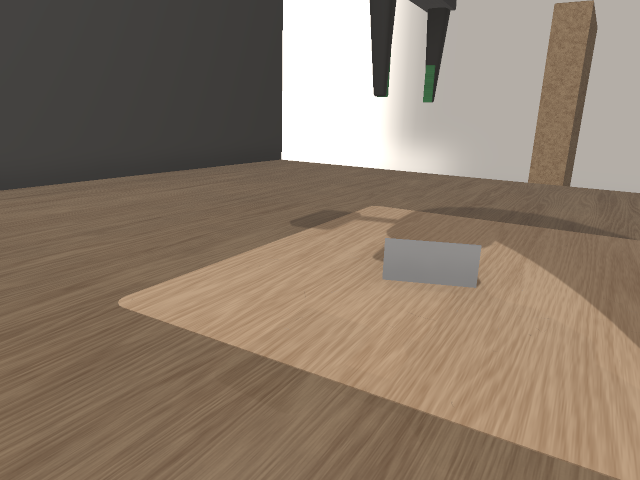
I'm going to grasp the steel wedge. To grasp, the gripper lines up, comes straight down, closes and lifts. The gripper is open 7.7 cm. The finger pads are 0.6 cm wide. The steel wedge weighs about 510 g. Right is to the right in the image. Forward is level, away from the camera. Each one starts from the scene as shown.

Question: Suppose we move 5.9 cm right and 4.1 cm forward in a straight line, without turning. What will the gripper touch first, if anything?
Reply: Nothing

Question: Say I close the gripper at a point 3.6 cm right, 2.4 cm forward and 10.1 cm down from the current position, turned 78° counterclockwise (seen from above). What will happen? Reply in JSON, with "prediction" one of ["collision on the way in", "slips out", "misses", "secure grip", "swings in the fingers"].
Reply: {"prediction": "collision on the way in"}
